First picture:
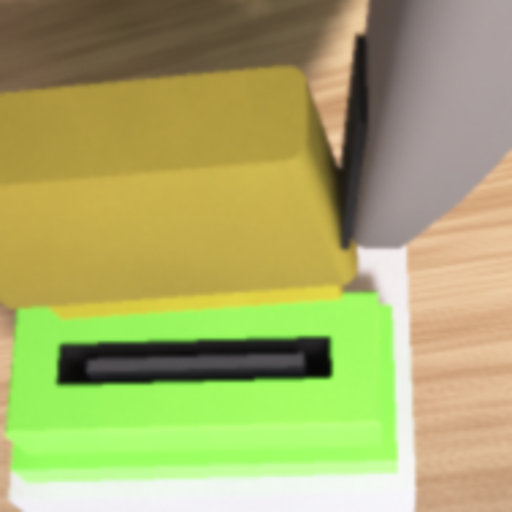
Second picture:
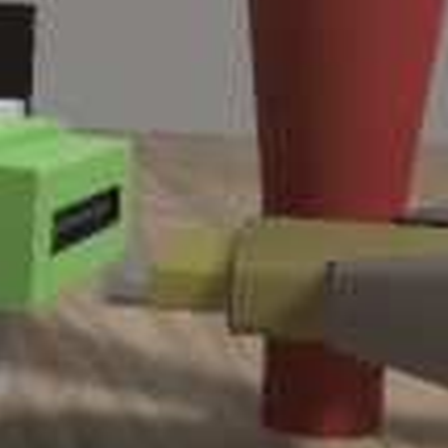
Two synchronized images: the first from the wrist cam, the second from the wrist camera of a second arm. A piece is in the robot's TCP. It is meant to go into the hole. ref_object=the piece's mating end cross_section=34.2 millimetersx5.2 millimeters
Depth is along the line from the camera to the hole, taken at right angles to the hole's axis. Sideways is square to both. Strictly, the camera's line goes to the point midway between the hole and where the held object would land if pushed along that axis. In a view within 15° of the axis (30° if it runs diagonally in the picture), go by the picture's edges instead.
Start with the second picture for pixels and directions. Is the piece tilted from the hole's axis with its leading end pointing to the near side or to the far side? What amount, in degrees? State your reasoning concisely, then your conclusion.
If it were straight, the piece would be seen about 78° from end-on
It's seen about 85° from end-on
Its rear end leans 85 - 78 = 7° to the far side, so its leading end points to the near side
=> Near side, 7°
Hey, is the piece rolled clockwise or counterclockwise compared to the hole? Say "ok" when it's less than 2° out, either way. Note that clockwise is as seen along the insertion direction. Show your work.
Across its leading end, its midline runs from (163, 284) to (165, 245)
Matched to the hole, that would run from (163, 284) to (165, 245)
So it's rolled about 0°
=> ok
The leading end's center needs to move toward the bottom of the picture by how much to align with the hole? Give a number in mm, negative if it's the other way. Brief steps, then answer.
Leading end at (164, 265), hole at (88, 217)
Gap along the axis ≈ 11.4 mm
Pushed straight in, it lands at (82, 257)
Its miss has a component of 40.7 px toward the bottom of the picture
Scale that way ≈ 7.43 px/mm
Offset = 40.7 / 7.43 = 5.5 mm
=> -5.5
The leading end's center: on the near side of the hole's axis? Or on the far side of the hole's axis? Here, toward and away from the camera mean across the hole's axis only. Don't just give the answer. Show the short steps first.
The second picture: leading end at (164, 265), hole at (88, 217)
The first picture: leading end at (200, 289), hole at (194, 360)
Let g be the gap along the axis, d the offset away from the second picture's camera, and s the offset downward in the second picture
s ≈ 5.5 mm
In the second picture it looks 10.6 mm out along the axis: 0.97 g + 0.26 d = 10.6
In the first picture it looks 4.2 mm across the axis (right is positive): -0.82 d + 0.57 s = 4.2
Solving: g = 11.3 mm, d = -1.3 mm
=> Near side
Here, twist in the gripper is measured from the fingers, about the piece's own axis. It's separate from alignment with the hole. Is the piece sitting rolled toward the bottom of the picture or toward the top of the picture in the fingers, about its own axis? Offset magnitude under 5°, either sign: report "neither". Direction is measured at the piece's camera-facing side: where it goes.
neither
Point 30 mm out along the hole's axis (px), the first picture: (153, 273)
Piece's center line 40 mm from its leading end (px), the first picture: (86, 136)
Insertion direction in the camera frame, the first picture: [0.03, 0.38, 0.92]
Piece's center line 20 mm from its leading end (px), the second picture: (314, 275)
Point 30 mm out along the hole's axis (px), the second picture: (307, 236)
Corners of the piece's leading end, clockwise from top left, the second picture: (177, 227), (175, 263), (148, 309), (150, 267)
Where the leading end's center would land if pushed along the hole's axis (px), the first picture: (212, 321)
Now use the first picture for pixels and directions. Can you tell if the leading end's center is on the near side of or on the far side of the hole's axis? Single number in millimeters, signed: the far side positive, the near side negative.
+3.9
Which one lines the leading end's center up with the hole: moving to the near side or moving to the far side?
Near side
